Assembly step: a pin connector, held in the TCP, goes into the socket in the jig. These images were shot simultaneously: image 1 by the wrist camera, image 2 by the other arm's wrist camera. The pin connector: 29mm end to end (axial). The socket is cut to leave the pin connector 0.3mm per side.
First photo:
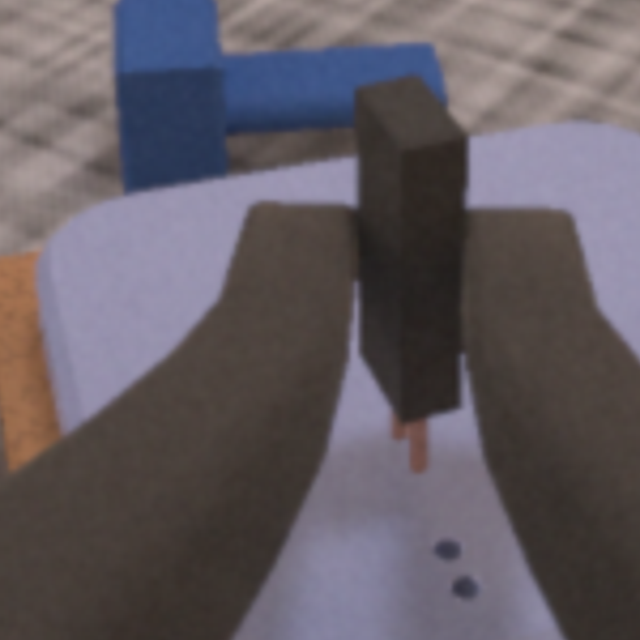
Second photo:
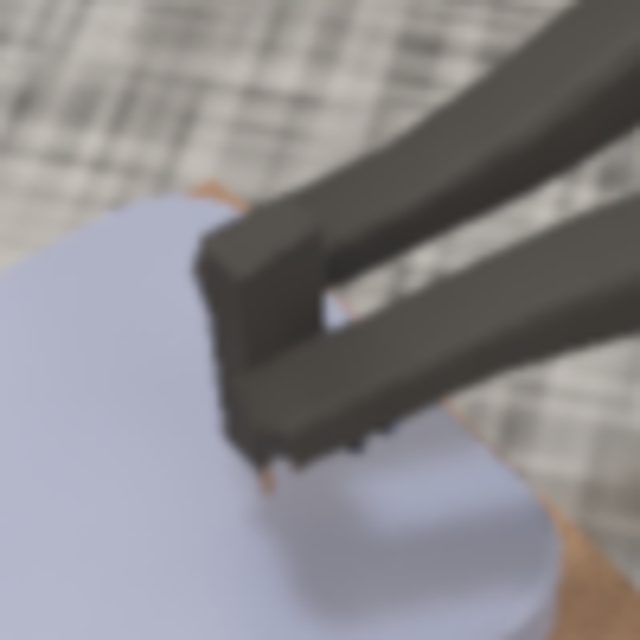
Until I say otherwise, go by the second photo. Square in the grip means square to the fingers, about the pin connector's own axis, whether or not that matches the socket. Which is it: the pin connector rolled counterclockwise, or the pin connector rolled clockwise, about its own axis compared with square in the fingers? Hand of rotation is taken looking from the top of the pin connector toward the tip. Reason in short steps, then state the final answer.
Across its tip, its midline runs from (260, 494) to (303, 463)
Square in the fingers, that would run from (255, 486) to (309, 471)
So it's rolled about 23° counterclockwise
Answer: Counterclockwise
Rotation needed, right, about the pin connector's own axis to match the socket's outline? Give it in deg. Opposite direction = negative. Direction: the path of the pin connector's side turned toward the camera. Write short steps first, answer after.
Across its tip, its midline runs from (260, 494) to (303, 463)
Matched to the socket, that would run from (259, 493) to (305, 465)
So it's rolled about 4° right
Answer: -4
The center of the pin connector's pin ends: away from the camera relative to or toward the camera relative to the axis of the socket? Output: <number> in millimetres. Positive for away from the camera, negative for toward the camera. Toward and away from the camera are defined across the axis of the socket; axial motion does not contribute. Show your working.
The second photo: tip at (282, 479), socket at (371, 436)
The first photo: tip at (409, 449), socket at (456, 566)
Let g be the gap along the axis, d the offset away from the second photo's camera, and s the offset to the right in the second photo
s ≈ -7.8 mm
In the second photo it looks -3.4 mm out along the axis: 0.64 g + 0.77 d + 0.03 s = -3.4
In the first photo it looks 7.7 mm out along the axis: 0.68 g - 0.16 d - 0.71 s = 7.7
Solving: g = 1.9 mm, d = -5.6 mm
Answer: -5.6
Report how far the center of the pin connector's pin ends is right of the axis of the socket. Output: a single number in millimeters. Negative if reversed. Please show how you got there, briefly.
Tip at (282, 479), socket at (371, 436)
Gap along the axis ≈ 1.7 mm
Pushed straight in, it lands at (283, 491)
Its miss has a component of 90.6 px left
Scale that way ≈ 11.56 px/mm
Offset = 90.6 / 11.56 = 7.8 mm
Answer: -7.8
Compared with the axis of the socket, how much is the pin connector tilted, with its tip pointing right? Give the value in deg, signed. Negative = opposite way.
0
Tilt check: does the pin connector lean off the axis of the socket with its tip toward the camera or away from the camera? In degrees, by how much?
1° away
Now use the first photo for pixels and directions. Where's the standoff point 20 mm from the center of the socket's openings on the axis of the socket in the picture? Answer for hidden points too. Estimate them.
(467, 332)
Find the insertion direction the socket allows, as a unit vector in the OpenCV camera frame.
[-0.01, 0.87, 0.50]
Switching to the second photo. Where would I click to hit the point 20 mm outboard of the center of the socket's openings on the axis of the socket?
(366, 271)
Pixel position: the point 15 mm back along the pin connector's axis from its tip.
(271, 361)
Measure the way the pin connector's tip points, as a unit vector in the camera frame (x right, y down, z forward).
[-0.02, 0.48, 0.88]
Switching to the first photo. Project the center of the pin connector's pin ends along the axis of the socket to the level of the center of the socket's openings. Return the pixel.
(408, 468)
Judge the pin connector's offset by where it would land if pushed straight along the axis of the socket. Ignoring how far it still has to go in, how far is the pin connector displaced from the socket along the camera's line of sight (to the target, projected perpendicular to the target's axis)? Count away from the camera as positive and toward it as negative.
+9.0 mm
